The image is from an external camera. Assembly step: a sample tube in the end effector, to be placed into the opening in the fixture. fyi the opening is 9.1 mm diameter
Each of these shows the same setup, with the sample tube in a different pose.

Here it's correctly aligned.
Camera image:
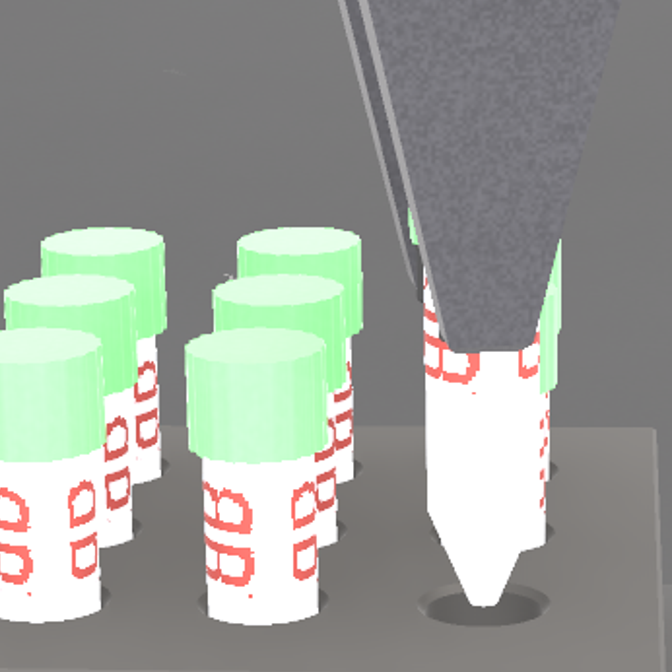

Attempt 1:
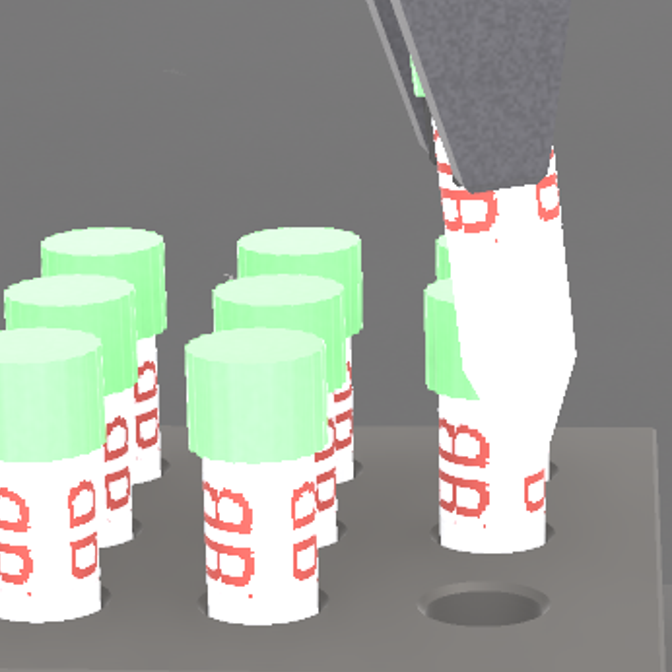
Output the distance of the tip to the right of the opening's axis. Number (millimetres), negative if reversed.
3.6

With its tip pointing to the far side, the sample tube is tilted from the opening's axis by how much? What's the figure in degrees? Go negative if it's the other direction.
-2
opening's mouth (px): (483, 603)

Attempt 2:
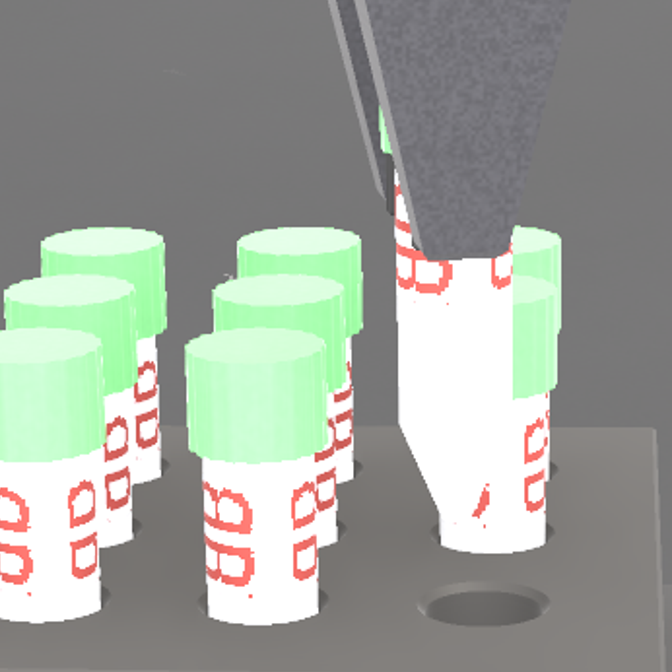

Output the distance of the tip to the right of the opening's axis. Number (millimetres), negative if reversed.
-2.0

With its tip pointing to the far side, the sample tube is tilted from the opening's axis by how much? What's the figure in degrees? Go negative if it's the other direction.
0
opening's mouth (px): (483, 603)

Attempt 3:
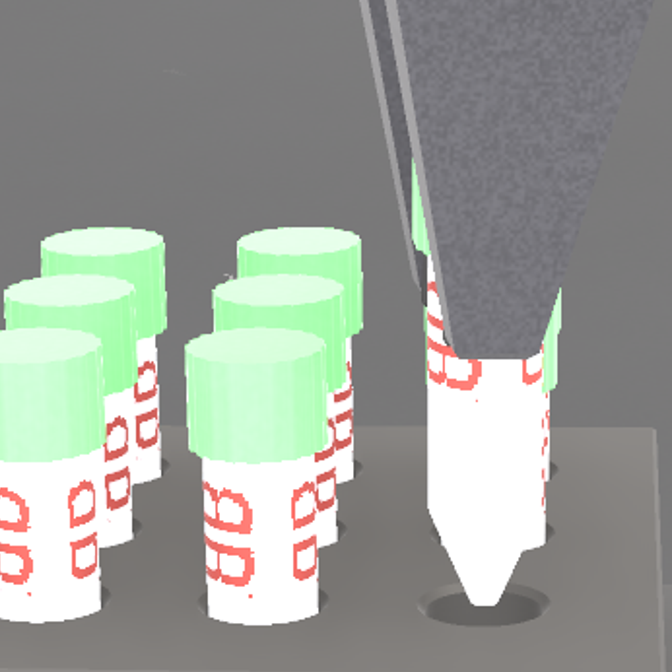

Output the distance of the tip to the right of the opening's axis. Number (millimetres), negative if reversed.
0.0

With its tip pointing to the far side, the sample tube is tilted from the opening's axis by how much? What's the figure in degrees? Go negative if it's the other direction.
3
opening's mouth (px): (483, 603)
